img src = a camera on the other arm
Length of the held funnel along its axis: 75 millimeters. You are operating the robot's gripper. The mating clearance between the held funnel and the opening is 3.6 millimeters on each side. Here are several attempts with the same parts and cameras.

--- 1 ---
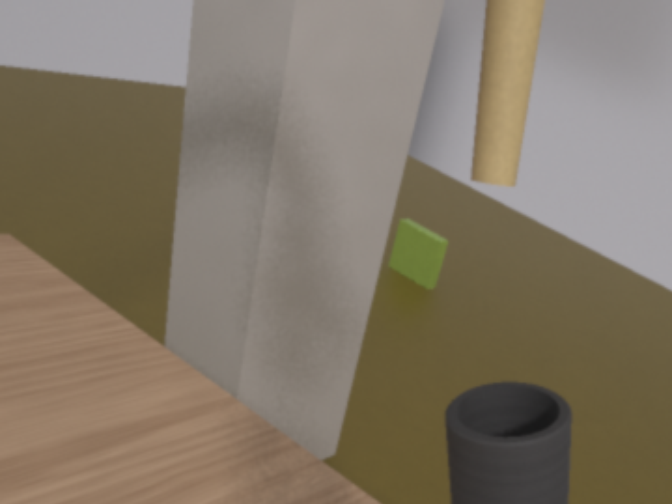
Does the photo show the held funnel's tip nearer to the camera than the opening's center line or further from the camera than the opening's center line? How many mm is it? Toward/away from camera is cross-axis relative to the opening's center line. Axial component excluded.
5.2 mm further
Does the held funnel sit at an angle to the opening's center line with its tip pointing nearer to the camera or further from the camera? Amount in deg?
8.8° nearer
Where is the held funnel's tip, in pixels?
x=493, y=182

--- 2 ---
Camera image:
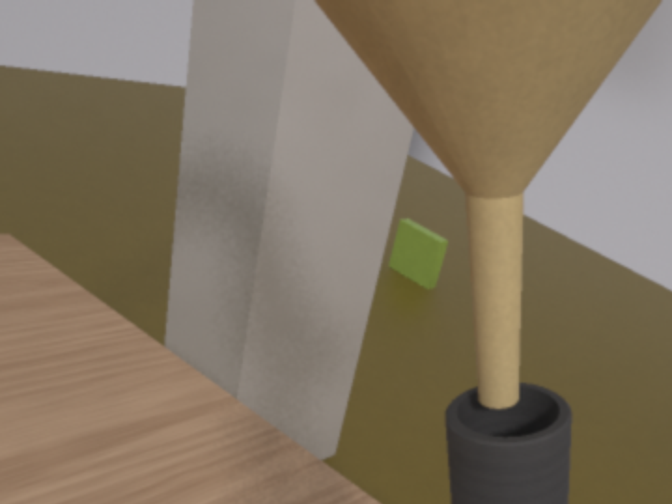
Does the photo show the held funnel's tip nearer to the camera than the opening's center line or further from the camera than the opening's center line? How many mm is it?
0.9 mm further
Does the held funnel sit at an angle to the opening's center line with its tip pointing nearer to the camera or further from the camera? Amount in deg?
0.1° further
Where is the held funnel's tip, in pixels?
x=498, y=398

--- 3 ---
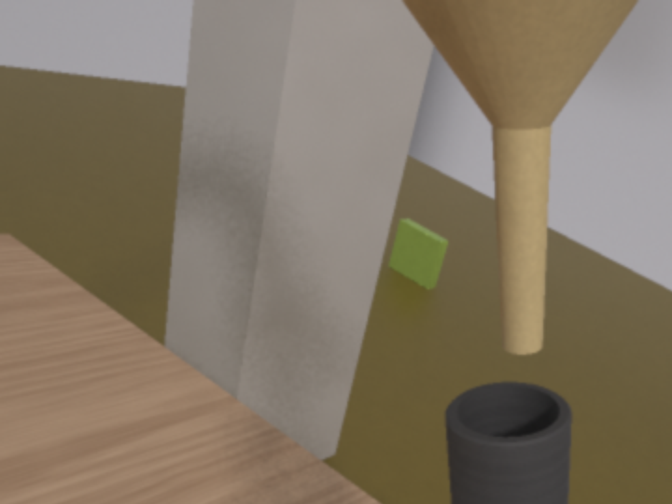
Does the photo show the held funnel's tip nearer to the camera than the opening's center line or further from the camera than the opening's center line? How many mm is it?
3.4 mm further
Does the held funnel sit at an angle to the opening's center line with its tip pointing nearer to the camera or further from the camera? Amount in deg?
0.0°
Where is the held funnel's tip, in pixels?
x=522, y=345

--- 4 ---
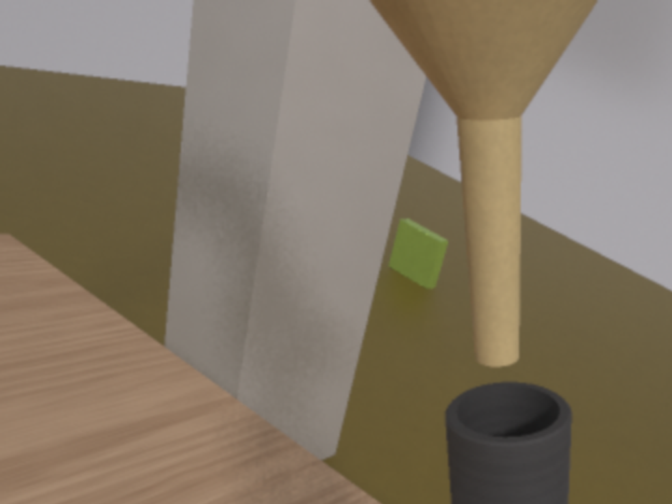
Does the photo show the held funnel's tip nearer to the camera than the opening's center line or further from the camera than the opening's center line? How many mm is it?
4.2 mm nearer
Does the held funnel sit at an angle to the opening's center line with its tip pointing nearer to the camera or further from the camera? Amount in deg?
0.4° nearer
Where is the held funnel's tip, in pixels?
x=497, y=356

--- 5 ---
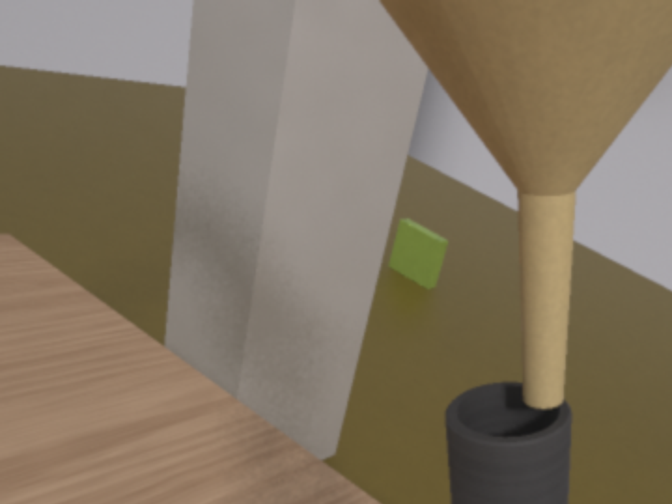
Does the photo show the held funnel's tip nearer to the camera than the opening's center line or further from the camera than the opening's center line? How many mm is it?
0.5 mm further
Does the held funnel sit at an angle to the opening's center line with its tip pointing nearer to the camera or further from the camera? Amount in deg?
0.6° nearer
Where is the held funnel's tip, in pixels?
x=543, y=398

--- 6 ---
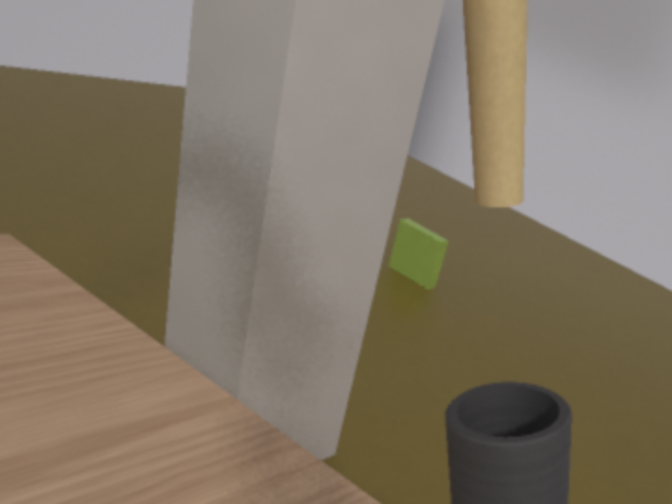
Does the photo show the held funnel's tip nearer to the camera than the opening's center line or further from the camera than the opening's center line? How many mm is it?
1.9 mm nearer
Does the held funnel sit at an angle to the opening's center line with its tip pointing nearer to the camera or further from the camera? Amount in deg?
0.0°
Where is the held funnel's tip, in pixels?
x=499, y=201

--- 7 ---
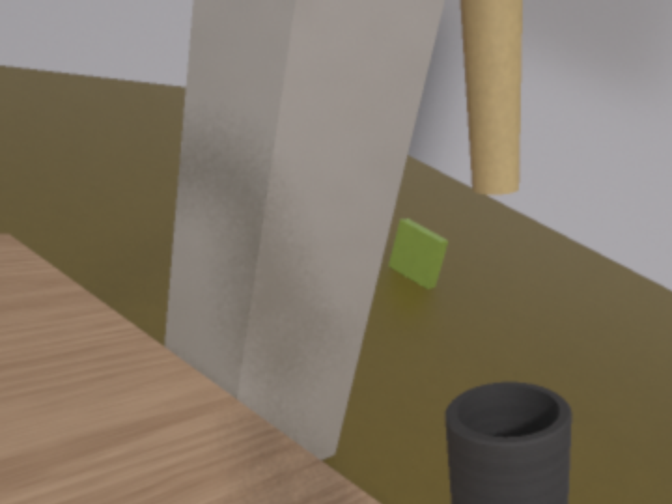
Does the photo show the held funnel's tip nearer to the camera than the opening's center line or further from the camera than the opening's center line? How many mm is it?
0.8 mm further
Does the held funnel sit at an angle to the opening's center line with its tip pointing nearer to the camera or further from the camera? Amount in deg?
0.0°
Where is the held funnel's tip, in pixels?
x=495, y=189

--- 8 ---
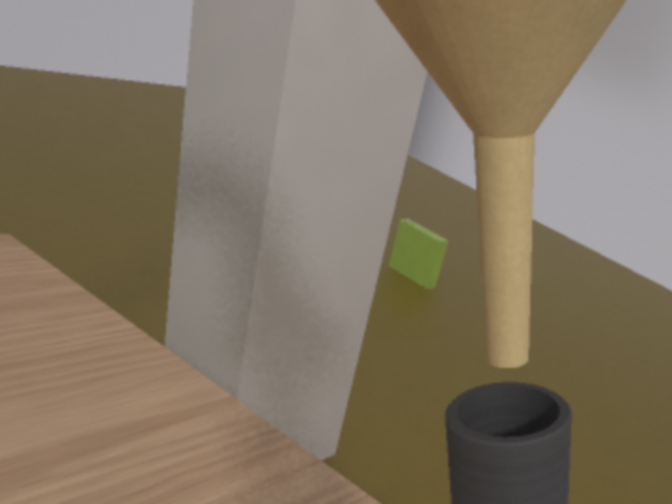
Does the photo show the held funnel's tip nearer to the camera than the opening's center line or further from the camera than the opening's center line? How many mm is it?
0.0 mm
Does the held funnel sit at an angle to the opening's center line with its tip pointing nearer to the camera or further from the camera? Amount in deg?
0.0°
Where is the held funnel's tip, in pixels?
x=507, y=358
